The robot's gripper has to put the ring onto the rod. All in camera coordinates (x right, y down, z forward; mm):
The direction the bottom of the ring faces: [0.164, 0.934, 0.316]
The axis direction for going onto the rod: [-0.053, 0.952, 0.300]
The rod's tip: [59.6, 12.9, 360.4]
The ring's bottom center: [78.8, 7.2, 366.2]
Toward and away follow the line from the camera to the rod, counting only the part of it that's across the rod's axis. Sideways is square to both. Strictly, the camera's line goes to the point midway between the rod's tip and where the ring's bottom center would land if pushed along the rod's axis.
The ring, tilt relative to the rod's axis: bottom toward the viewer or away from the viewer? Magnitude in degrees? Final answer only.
Away, 4°

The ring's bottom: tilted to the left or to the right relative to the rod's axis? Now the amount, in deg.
Right, 12°

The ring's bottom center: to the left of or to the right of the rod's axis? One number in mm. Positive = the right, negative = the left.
17.0

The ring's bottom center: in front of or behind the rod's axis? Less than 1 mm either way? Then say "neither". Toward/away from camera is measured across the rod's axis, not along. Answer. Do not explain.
Behind
